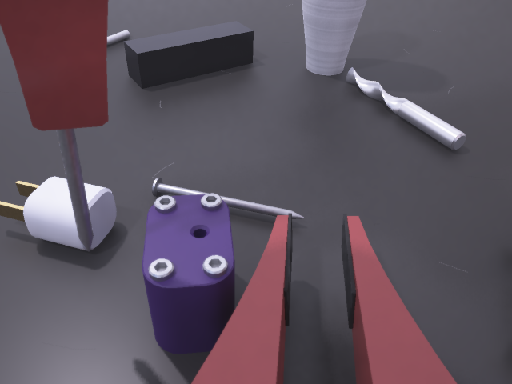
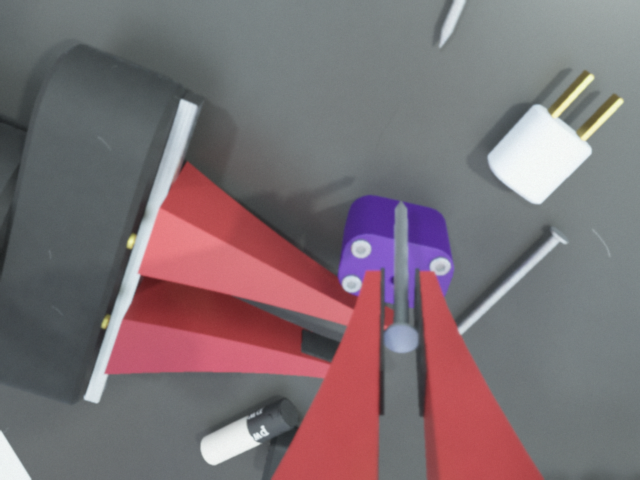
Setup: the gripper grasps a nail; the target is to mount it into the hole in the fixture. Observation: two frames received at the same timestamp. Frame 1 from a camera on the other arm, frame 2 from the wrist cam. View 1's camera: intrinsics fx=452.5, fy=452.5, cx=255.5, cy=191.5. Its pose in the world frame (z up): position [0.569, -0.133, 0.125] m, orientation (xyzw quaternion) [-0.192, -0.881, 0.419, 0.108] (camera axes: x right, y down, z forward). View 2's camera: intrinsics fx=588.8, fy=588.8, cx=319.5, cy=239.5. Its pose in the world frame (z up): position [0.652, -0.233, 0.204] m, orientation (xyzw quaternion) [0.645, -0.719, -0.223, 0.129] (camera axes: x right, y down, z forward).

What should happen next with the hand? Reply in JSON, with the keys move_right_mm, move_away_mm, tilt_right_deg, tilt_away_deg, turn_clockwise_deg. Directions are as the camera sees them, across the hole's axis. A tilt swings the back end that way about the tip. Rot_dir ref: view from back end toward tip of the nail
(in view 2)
{"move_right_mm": -2.2, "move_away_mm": 31.2, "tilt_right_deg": 1, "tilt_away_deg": -3, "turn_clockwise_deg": 0}
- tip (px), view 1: (88, 250)
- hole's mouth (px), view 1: (199, 231)
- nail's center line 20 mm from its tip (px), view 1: (78, 194)
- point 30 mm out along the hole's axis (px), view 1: (194, 146)
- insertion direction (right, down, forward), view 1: [-0.03, 0.78, 0.63]
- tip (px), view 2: (401, 201)
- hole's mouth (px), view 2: (396, 282)
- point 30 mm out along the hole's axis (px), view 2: (397, 336)
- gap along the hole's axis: 1.2 mm
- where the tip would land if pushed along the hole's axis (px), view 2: (400, 200)
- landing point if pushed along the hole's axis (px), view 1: (89, 253)
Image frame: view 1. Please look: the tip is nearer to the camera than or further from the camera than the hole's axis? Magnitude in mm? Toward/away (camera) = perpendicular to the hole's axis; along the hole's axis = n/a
0.8 mm nearer
